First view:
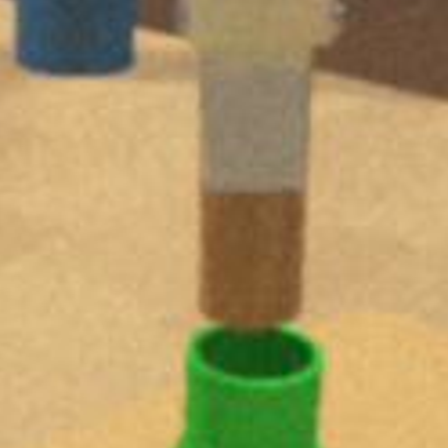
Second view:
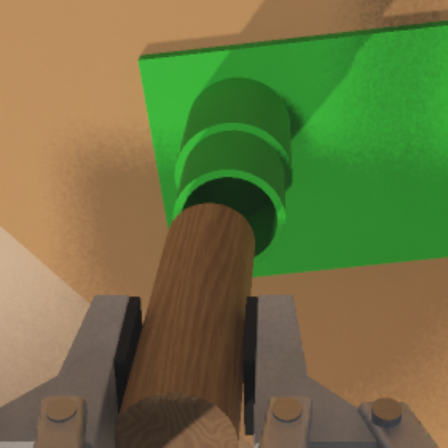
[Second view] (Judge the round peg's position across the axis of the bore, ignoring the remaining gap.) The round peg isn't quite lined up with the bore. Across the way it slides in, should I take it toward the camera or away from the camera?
toward

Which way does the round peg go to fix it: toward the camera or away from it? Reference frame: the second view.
Toward the camera, 2 mm.

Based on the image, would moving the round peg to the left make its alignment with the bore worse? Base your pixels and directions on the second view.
Yes

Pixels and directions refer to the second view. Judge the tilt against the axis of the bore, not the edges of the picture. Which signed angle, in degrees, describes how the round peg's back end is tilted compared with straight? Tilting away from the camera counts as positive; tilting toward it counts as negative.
+2°

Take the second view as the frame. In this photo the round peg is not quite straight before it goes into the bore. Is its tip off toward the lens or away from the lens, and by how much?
Toward the lens, 2°
